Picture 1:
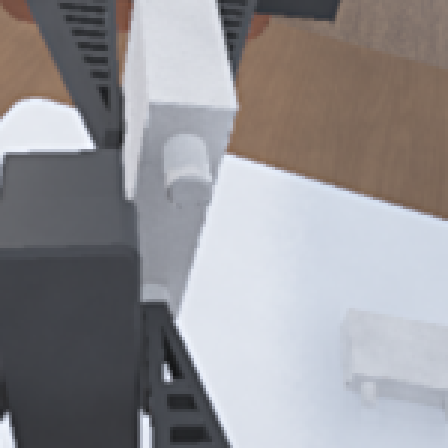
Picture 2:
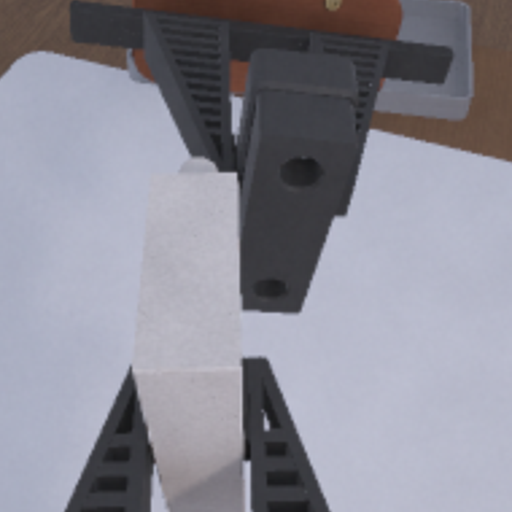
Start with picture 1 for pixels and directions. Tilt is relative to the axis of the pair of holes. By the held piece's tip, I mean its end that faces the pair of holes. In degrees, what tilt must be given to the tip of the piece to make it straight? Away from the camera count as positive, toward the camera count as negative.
-5°
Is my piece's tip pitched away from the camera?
Yes.
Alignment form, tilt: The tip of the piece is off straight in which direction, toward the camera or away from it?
The tip is off straight by 5° away from the camera.
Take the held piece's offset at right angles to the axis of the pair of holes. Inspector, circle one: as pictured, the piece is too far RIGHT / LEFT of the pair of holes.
Right
